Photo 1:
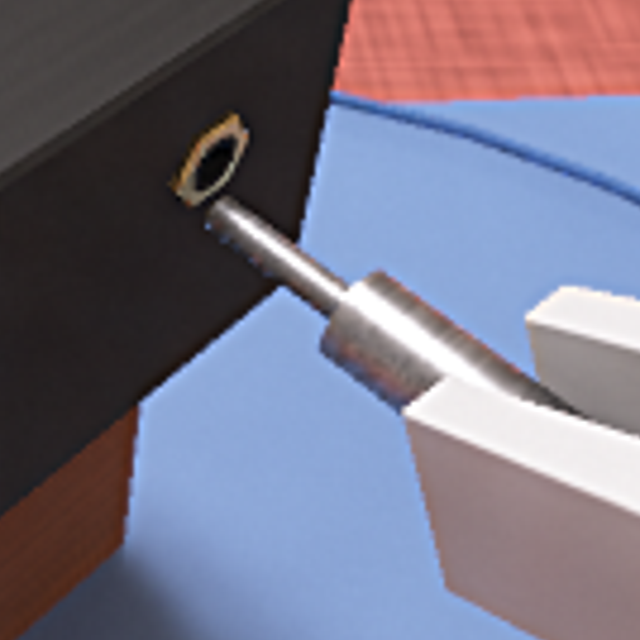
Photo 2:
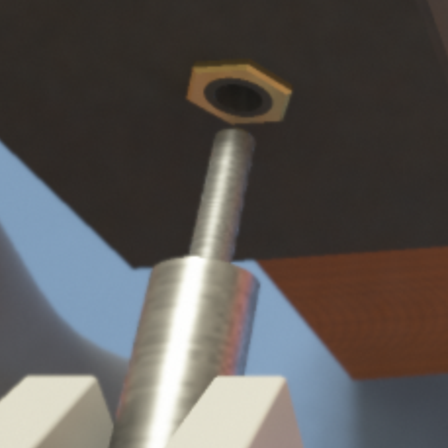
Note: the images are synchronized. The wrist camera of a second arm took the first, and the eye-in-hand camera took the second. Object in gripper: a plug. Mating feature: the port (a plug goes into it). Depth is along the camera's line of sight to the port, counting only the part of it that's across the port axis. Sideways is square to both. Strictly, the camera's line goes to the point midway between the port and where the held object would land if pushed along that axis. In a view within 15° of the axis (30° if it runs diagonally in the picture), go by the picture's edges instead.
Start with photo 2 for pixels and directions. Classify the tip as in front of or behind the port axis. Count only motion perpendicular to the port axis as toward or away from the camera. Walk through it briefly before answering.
Photo 2: tip at (236, 135), port at (238, 97)
Photo 1: tip at (213, 209), port at (215, 163)
Let g be the gap along the axis, d the offset away from photo 2's camera, and s the offset to the right in photo 2
s ≈ 0.6 mm
In photo 2 it looks 4.1 mm out along the axis: 0.81 g + 0.59 d = 4.1
In photo 1 it looks 3.9 mm across the axis (down is positive): 0.93 d - 0.37 s = 3.9
Solving: g = 1.8 mm, d = 4.4 mm
Answer: Behind
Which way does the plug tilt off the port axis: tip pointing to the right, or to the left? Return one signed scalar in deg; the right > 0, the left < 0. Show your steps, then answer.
Tip at (236, 135)
30 mm back along its center line: (182, 393)
If it were straight, that would be at (180, 390)
The difference has a component of 2.7 px to the right
At about 11.81 px/mm, that's 2.7 / 11.81 = 0.2 mm
Its rear end leans asin(0.2 / 30) = 0° that way
Answer: 0
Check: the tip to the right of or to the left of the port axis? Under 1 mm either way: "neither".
neither
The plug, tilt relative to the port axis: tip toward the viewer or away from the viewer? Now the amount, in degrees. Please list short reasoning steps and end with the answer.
Tip at (236, 135)
30 mm back along its center line: (182, 393)
If it were straight, that would be at (180, 390)
The difference has a component of 2.5 px away from the viewer
At about 4.0 px/mm, that's 2.5 / 4.0 = 0.6 mm
Its rear end leans asin(0.6 / 30) = 1° that way, so its tip points toward the viewer
Answer: Toward, 1°
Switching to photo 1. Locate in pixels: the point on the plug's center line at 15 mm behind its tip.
(328, 294)
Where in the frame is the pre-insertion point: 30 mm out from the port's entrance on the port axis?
(459, 334)
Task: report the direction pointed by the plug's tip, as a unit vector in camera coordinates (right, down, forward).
[-0.71, -0.54, 0.46]
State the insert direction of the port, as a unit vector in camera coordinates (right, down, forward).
[-0.71, -0.52, 0.47]
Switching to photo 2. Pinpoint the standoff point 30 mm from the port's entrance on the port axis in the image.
(182, 353)
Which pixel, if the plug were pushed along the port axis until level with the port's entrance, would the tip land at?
(239, 121)
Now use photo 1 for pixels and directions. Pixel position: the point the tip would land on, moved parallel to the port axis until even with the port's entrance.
(200, 199)
